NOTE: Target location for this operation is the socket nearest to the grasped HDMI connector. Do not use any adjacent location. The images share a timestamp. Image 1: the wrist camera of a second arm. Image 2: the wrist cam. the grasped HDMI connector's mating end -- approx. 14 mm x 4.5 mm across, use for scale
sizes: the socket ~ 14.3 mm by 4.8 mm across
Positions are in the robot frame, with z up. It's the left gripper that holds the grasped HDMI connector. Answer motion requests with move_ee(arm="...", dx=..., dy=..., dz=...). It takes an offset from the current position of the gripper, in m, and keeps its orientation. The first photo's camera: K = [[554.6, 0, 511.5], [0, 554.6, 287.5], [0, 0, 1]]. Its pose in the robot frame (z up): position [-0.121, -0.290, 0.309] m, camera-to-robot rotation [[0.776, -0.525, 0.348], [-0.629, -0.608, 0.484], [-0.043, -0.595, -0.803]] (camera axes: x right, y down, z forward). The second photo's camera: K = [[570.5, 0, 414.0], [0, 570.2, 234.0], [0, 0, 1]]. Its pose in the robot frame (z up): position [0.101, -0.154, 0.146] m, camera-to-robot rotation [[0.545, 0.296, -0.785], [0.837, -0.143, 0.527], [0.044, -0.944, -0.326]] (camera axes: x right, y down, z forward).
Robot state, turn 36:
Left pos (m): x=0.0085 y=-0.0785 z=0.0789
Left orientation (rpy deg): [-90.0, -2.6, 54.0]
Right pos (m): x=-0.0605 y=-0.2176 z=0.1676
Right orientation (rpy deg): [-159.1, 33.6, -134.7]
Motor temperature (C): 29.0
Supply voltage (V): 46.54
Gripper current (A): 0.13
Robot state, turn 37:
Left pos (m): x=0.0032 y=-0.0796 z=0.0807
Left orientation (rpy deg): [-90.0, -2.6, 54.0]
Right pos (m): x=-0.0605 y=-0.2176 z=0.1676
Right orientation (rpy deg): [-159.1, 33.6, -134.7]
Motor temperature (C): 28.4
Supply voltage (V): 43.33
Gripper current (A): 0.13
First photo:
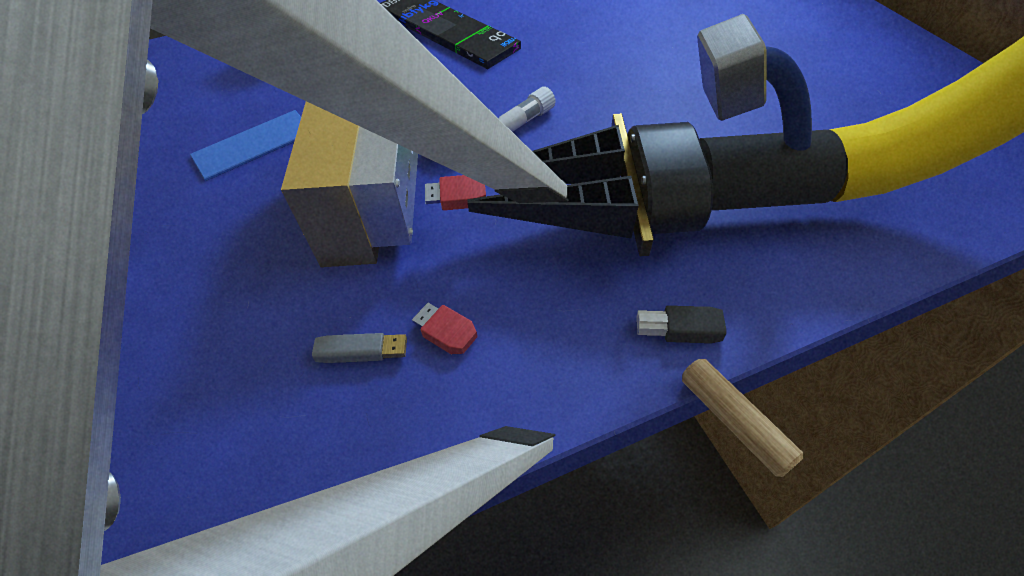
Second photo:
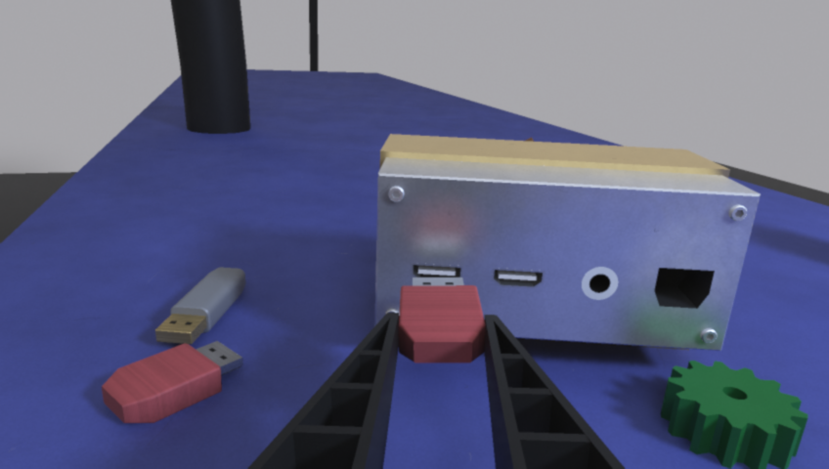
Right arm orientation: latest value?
[-159.1, 33.6, -134.7]
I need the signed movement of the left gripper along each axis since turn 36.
x=-0.0053 y=-0.0011 z=0.0018
